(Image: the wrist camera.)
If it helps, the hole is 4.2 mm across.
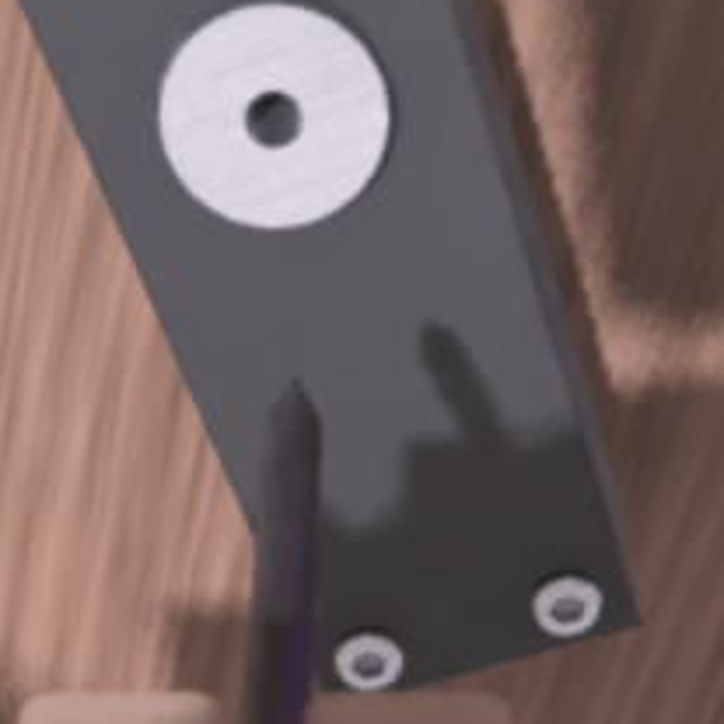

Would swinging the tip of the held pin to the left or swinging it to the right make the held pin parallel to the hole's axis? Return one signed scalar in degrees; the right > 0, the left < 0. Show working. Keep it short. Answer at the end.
Tip at (294, 380)
30 mm back along its center line: (278, 692)
If it were straight, that would be at (292, 693)
The difference has a component of 14.5 px to the left
At about 20.1 px/mm, that's 14.5 / 20.1 = 0.7 mm
Its back end leans asin(0.7 / 30) = 1° that way, so its tip points to the right
Answer: -1
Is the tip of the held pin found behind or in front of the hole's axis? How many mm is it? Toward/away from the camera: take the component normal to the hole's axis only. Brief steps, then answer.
Tip at (294, 380), hole at (273, 120)
Gap along the axis ≈ 35.8 mm
Pushed straight in, it lands at (296, 119)
Its miss has a component of 0.7 px toward the viewer
Scale that way ≈ 13.68 px/mm
Offset = 0.7 / 13.68 = 0.1 mm
Answer: in front, 0.1 mm
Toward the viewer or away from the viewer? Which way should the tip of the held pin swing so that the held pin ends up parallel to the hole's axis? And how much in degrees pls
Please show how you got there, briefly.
Tip at (294, 380)
30 mm back along its center line: (278, 692)
If it were straight, that would be at (292, 693)
The difference has a component of 0.4 px toward the viewer
At about 15.91 px/mm, that's 0.4 / 15.91 = 0.0 mm
Its back end leans asin(0.0 / 30) = 0° that way
Answer: 0°
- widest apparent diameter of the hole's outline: 59 px
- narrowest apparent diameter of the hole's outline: 57 px
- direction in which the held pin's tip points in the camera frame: [0.02, -0.70, 0.72]
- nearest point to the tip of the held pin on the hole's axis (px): (267, 381)
